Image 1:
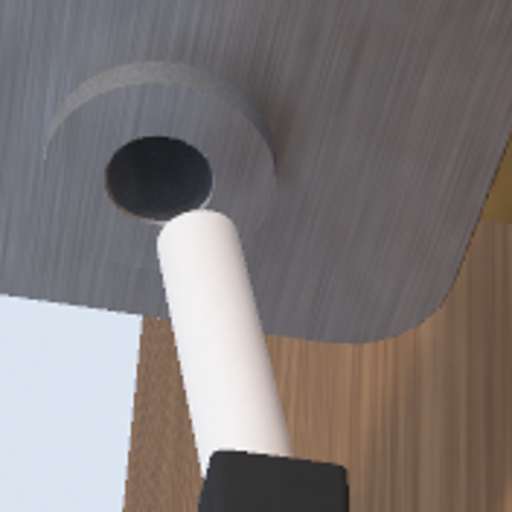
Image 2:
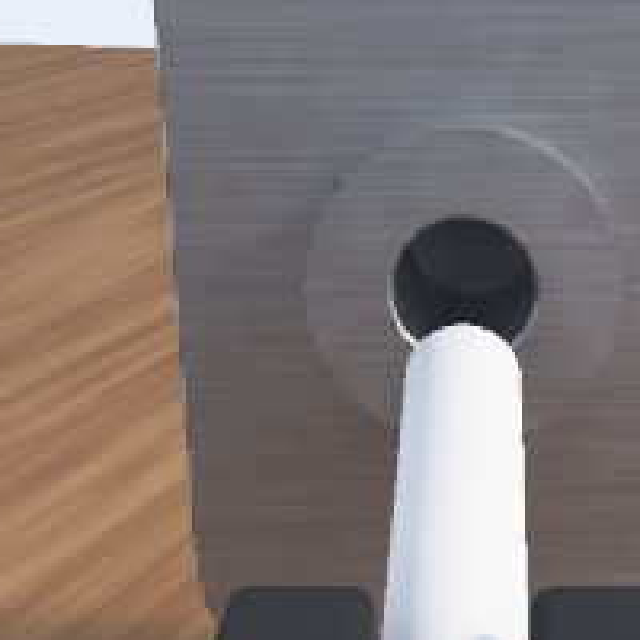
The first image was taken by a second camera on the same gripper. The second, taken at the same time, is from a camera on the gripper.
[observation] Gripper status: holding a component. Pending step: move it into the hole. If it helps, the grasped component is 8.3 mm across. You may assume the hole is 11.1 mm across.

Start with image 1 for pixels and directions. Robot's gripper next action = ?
Swing the component's rear end 9.9° left, pivoting on its tip. Move the component 4 mm left. Then slide it straight in.
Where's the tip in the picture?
[197, 242]
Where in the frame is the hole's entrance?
[159, 181]
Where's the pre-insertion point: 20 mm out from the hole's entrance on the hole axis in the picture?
[151, 310]
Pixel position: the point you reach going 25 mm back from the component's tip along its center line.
[238, 421]
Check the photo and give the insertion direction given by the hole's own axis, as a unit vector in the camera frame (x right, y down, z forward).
[0.00, -0.73, 0.68]
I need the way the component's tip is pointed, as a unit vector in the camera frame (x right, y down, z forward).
[-0.17, -0.74, 0.65]
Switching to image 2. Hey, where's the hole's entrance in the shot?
[464, 291]
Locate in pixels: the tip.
[463, 377]
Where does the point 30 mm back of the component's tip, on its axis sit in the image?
[456, 601]
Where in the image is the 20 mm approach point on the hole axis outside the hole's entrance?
[456, 361]
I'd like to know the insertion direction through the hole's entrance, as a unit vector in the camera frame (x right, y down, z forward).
[0.00, -0.39, 0.92]
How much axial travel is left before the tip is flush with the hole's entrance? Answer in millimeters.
9 mm
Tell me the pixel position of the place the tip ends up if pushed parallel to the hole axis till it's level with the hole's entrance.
[465, 345]
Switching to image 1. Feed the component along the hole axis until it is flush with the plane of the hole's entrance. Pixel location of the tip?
[199, 187]
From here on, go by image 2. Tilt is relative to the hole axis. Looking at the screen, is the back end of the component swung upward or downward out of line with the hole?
downward
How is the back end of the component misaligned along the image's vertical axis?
Tilted down
